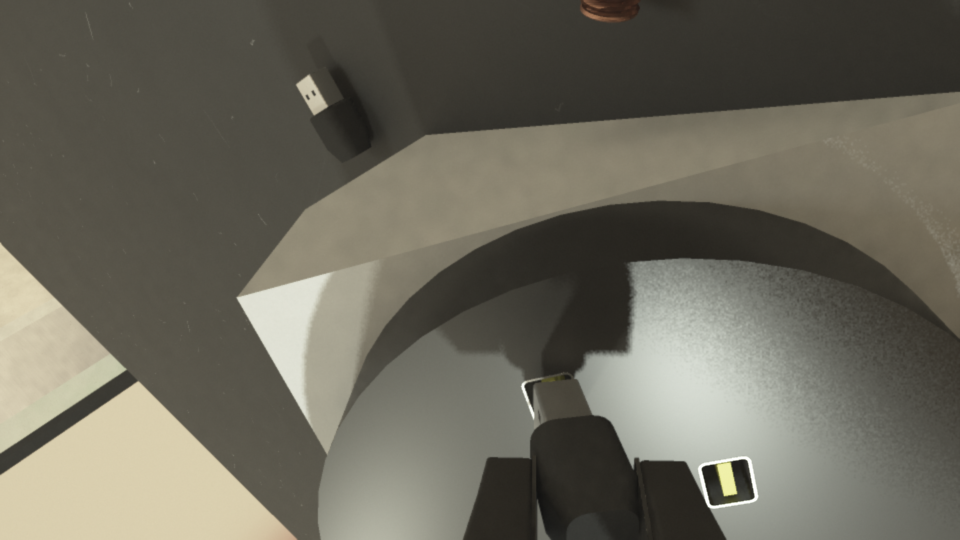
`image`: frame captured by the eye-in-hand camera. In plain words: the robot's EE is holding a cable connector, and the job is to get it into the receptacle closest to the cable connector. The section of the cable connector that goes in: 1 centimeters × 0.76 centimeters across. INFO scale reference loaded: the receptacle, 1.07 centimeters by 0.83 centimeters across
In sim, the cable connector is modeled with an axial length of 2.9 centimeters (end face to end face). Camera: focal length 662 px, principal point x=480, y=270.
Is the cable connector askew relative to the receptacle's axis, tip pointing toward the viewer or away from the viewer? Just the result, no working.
away
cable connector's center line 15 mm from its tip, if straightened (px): x=557, y=471
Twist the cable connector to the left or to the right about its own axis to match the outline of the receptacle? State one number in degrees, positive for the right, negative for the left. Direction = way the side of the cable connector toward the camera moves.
-16
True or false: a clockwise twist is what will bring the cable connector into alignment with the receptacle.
False
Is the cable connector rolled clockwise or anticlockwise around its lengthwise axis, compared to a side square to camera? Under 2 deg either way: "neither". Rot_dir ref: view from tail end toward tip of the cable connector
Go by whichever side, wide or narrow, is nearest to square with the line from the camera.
clockwise
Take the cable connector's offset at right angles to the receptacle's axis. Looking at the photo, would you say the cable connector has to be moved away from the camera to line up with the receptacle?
Yes
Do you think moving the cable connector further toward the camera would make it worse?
Yes
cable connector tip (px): x=555, y=404
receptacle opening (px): x=554, y=402
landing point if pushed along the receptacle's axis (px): x=555, y=395
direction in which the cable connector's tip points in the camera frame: [-0.11, -0.42, 0.90]
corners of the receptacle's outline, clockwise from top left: x=522, y=383, x=569, y=373, x=585, y=420, x=539, y=429
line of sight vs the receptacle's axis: 40 deg
